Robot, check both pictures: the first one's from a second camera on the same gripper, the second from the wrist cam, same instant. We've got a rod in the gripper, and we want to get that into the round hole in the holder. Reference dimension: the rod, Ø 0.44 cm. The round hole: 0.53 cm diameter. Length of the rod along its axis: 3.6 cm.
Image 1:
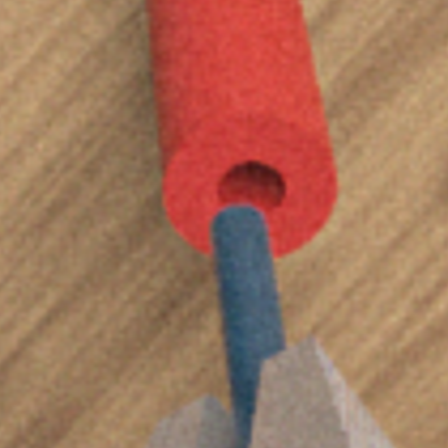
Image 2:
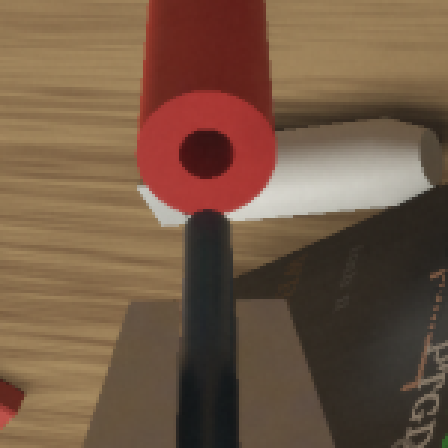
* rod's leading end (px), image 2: (207, 230)
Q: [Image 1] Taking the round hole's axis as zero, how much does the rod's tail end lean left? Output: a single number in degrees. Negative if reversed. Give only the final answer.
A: 0
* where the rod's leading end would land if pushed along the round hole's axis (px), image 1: (229, 165)
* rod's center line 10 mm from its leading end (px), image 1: (249, 306)
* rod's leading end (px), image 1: (238, 229)
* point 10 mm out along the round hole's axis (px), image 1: (262, 261)
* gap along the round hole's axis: 9.0 mm
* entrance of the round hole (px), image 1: (251, 190)
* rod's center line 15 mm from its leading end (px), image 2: (207, 324)
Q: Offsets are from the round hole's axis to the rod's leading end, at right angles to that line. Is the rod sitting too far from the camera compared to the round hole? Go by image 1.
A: No
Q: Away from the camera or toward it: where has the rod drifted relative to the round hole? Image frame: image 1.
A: Toward it
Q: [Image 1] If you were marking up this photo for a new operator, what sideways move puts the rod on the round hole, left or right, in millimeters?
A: Right, 1.4 mm
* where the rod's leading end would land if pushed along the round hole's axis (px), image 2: (207, 181)
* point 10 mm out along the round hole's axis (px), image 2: (206, 207)
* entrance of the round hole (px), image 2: (206, 154)
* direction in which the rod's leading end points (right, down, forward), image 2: [-0.02, -0.30, 0.95]
